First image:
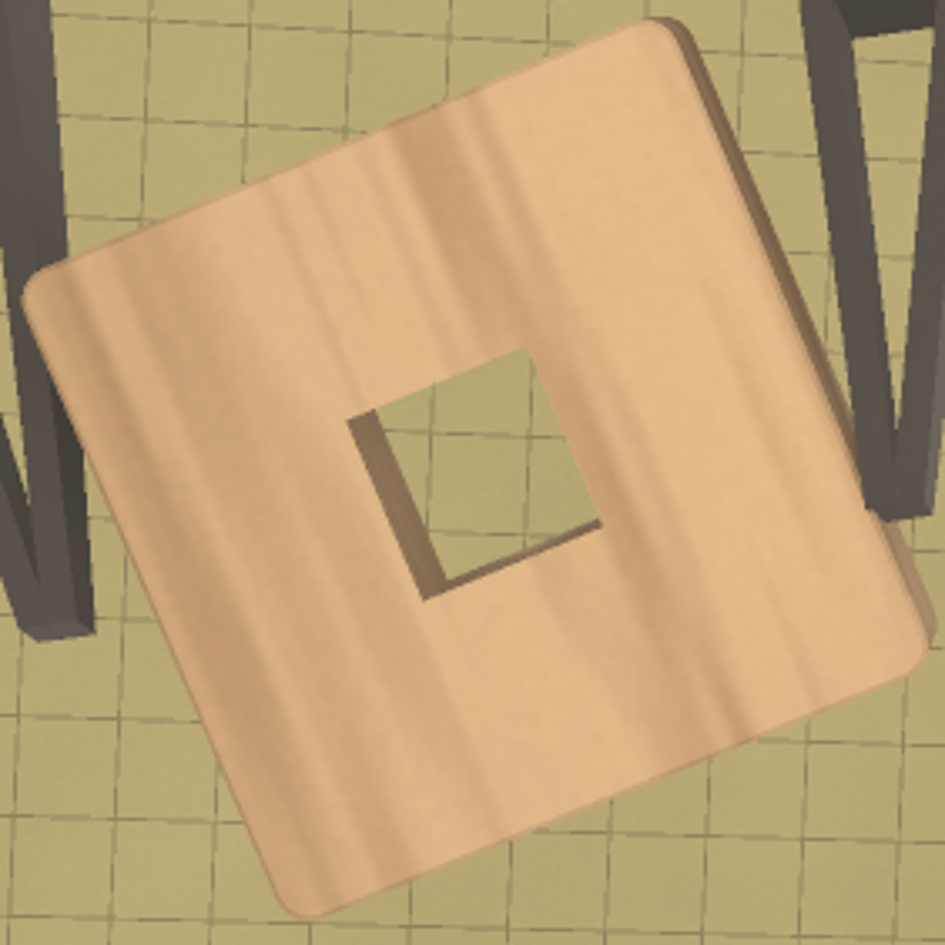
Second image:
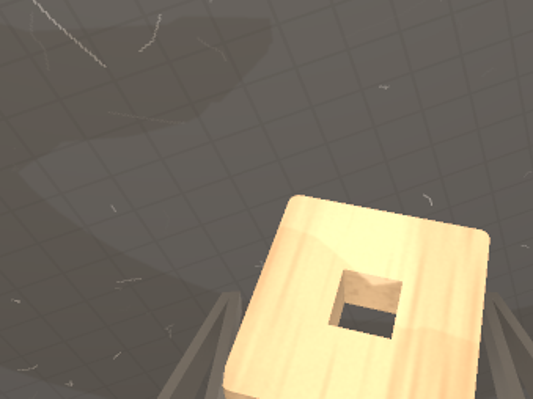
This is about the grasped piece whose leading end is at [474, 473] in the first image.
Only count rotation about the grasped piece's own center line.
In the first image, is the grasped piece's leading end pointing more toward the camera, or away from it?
toward
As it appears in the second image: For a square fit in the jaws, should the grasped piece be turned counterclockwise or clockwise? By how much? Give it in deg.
counterclockwise, 14.3°
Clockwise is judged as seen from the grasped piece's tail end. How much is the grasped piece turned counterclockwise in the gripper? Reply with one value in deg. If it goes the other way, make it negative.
-14.3
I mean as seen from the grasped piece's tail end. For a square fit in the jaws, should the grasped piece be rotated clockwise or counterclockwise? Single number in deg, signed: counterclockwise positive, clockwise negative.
+14.3
